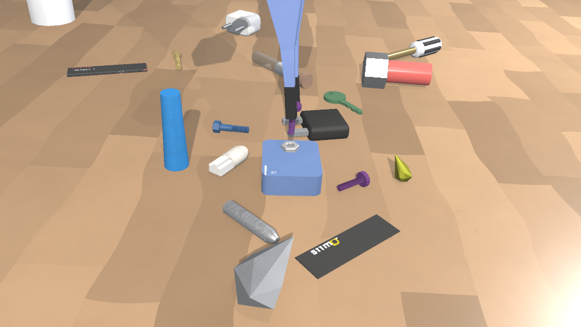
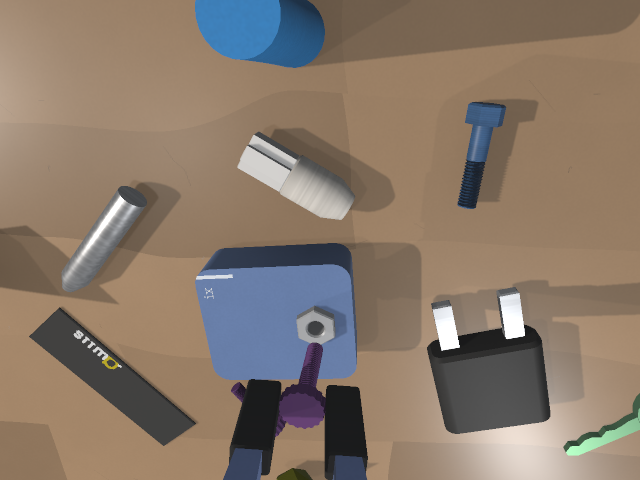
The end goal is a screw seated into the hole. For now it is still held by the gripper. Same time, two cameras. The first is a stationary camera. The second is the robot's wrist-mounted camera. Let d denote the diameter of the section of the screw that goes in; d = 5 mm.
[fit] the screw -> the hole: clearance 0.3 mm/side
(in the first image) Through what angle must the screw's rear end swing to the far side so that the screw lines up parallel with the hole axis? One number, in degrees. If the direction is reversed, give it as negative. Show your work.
If it were straight, the screw would be seen about 60° from end-on
It's seen about 58° from end-on
Its rear end leans 60 - 58 = 2° to the near side, so its tip points to the far side
Final answer: 2
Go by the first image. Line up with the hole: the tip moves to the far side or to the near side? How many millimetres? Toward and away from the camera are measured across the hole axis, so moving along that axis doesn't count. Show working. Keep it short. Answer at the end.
The first image: tip at [291, 133], hole at [290, 144]
The second image: tip at [315, 348], hole at [315, 329]
Let g be the gap along the axis, d the offset away from the first image's camera, and s the offset to the right in the first image
s ≈ 0.2 mm
In the first image it looks 8.9 mm out along the axis: 0.86 g + 0.51 d = 8.9
In the second image it looks 0.9 mm across the axis (right is positive): 0.99 d + 0.16 s = 0.9
Solving: g = 9.8 mm, d = 0.9 mm
Final answer: near side, 0.9 mm
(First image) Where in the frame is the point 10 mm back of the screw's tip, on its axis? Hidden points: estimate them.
[292, 121]
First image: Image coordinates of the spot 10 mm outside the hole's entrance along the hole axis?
[290, 133]
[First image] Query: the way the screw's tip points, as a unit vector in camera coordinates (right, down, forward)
[-0.07, 0.81, 0.58]
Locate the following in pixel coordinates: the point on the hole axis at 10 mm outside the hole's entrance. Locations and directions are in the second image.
[312, 348]
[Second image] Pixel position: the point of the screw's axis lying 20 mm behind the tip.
[304, 396]
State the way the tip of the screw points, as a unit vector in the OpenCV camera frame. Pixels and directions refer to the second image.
[0.13, -0.41, 0.90]
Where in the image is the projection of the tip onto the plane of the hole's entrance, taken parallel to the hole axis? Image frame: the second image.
[318, 330]
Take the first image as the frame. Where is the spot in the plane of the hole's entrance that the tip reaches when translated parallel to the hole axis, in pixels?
[290, 144]
